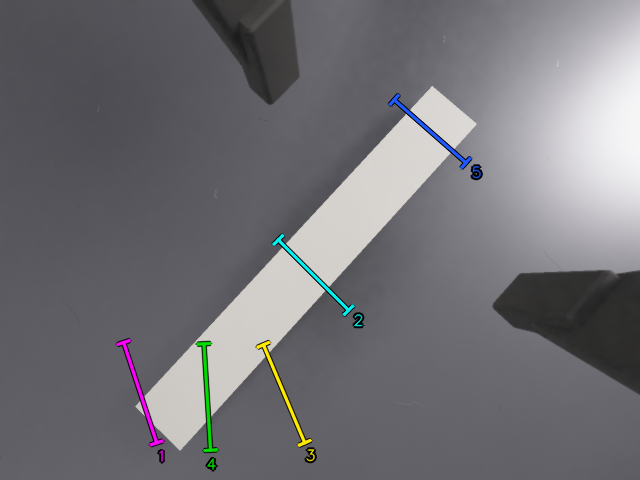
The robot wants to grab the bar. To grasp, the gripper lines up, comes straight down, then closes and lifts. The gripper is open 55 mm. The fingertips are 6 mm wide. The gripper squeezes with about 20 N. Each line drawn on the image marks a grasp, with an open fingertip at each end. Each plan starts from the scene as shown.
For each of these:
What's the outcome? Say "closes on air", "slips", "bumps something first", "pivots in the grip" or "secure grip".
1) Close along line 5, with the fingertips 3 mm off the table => secure grip
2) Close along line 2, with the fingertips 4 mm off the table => secure grip
